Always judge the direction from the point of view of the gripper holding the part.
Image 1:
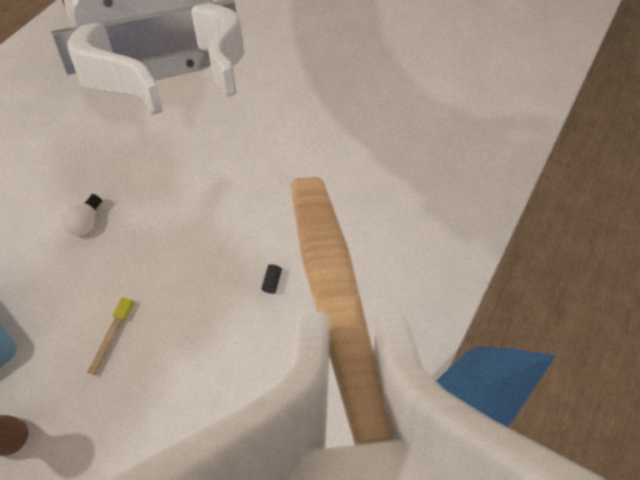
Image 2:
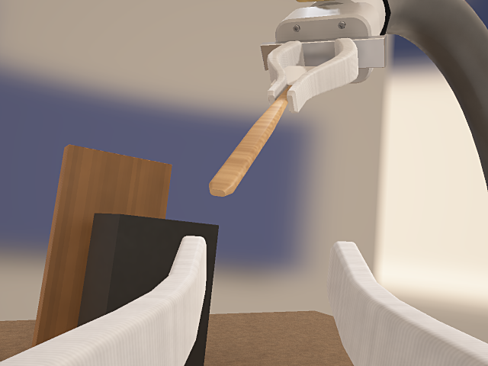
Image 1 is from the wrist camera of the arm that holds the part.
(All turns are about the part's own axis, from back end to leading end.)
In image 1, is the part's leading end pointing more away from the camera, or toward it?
away
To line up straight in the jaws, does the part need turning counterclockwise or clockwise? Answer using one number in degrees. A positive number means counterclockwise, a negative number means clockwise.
-4
